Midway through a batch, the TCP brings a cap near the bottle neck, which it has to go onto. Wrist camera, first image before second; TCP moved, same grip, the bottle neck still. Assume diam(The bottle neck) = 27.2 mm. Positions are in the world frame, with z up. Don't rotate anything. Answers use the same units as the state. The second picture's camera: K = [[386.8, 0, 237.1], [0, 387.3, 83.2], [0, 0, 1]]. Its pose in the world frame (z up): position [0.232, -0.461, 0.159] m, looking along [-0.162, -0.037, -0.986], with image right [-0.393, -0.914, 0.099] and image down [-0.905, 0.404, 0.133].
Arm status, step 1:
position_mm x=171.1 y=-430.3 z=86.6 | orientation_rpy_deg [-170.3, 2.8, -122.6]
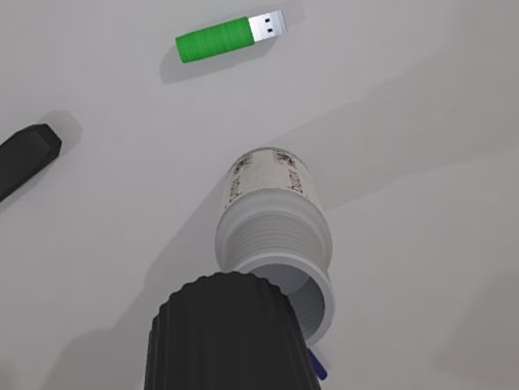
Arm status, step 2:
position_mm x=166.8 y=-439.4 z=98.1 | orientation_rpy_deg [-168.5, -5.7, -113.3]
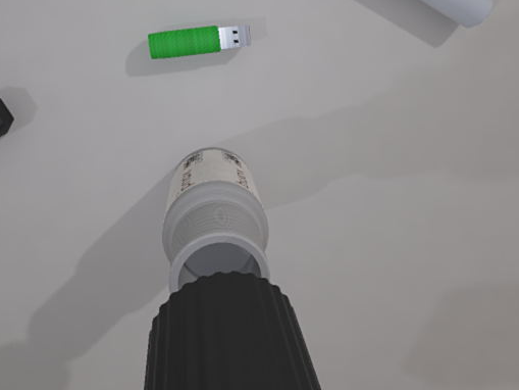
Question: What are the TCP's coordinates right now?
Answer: x=166.8 y=-439.4 z=98.1

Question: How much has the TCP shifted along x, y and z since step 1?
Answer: x=-4.3 y=-9.1 z=11.5

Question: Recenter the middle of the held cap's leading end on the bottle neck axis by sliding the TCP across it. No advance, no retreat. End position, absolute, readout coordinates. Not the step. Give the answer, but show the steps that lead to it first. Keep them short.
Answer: Now at x=166.8 y=-439.4 z=98.1
Move by x=2.7 y=-1.0 z=0.0
x: 166.8 + 2.7 = 169.5
y: -439.4 - 1.0 = -440.4
z: 98.1 + 0.0 = 98.1
Answer: x=169.5 y=-440.4 z=98.1
